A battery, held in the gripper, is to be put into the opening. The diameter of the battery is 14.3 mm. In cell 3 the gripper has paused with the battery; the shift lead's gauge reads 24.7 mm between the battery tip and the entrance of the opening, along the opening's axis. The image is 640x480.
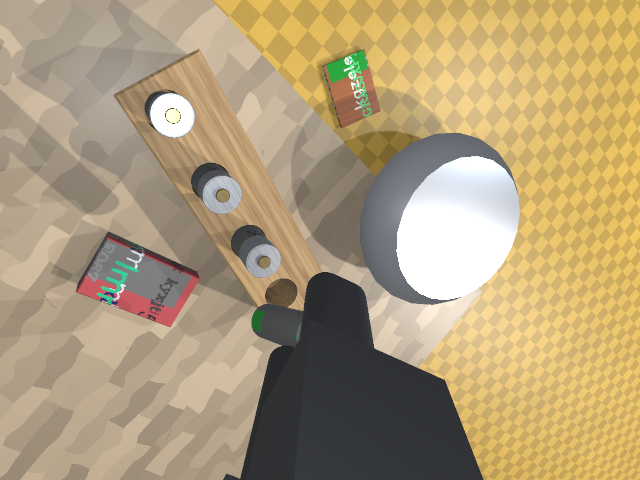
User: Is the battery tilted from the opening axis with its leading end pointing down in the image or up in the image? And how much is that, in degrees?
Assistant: down, 18 degrees
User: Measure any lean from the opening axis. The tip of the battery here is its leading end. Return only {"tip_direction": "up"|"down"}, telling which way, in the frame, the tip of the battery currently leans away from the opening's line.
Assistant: {"tip_direction": "down"}
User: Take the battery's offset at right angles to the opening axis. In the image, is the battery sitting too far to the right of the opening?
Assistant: No
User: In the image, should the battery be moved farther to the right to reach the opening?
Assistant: Yes
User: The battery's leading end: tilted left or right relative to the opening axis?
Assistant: left
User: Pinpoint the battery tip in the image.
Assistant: [266, 320]
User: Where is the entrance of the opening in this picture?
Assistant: [281, 294]
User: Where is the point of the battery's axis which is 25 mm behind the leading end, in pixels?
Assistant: [295, 329]
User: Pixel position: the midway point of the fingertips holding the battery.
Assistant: [316, 331]
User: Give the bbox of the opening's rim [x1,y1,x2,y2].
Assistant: [265, 278, 297, 309]
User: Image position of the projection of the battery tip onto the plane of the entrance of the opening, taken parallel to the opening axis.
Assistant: [252, 296]
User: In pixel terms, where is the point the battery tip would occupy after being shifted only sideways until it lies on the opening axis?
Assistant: [298, 317]
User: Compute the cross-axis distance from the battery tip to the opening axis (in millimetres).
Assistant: 14.2 mm
